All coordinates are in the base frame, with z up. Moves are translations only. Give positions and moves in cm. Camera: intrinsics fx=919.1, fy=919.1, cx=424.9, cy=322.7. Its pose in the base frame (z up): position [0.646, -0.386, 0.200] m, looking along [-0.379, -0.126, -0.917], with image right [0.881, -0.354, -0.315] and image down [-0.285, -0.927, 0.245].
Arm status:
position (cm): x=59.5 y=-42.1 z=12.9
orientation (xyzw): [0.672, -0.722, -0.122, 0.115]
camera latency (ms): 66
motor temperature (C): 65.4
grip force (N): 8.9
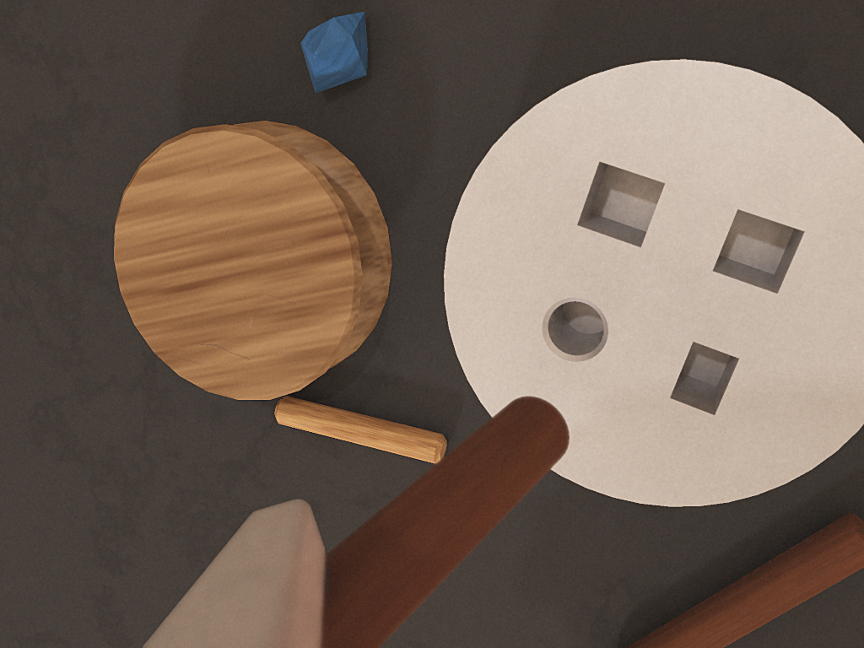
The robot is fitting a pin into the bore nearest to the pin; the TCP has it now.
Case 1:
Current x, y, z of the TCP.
x=59.5 y=-42.1 z=12.9

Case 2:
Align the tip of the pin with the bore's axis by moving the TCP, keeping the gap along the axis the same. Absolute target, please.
x=59.1 y=-42.0 z=12.9

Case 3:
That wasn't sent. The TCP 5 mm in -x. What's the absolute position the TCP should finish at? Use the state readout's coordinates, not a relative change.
x=59.0 y=-42.1 z=12.9
